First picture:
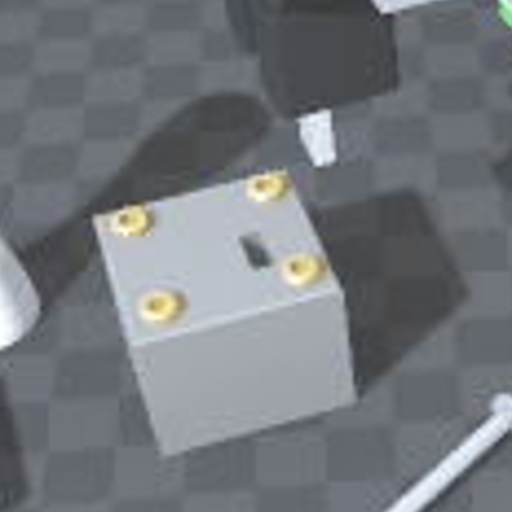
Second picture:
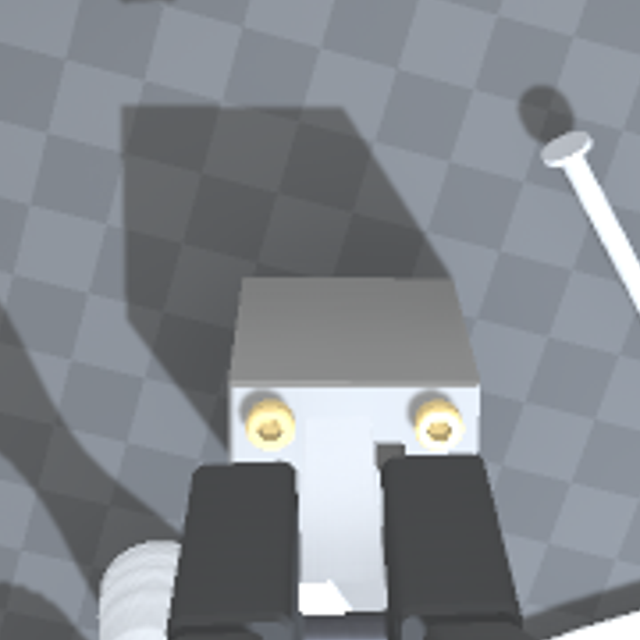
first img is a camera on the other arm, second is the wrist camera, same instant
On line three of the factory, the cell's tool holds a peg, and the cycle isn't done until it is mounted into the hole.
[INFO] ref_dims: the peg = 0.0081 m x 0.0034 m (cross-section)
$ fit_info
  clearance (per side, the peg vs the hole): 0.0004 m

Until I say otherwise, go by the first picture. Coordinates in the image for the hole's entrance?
(256, 249)
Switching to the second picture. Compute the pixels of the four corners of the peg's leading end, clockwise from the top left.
(302, 418), (371, 416), (372, 441), (303, 444)
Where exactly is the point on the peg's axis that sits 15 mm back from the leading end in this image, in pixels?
(340, 522)
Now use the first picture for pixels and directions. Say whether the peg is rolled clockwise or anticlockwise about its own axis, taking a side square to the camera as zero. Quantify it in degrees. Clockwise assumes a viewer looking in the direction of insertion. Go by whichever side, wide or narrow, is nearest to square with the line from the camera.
Can't tell exactly from this view: probably between 11° anticlockwise and 43° anticlockwise. I'd look again from closer, or from another side.
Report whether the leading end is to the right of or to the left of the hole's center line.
right
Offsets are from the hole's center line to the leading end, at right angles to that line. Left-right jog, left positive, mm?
12.4 mm
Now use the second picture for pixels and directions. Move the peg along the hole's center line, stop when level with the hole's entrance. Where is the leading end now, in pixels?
(335, 363)
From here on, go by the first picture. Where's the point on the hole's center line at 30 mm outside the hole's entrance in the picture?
(233, 109)
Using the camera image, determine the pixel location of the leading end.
(318, 149)
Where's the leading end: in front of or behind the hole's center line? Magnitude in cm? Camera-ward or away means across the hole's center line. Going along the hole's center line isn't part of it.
behind, 0.75 cm
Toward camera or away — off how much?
7.5 mm away from the camera.
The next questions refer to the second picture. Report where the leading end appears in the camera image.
(337, 430)
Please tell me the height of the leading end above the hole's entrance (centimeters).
1.37 cm
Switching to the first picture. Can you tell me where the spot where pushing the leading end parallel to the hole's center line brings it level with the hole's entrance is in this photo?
(325, 210)
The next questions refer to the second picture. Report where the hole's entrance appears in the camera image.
(372, 456)
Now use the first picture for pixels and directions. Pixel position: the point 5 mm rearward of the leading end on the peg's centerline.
(315, 125)
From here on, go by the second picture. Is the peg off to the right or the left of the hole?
It's off to the left.
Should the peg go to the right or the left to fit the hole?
It should go to the right.
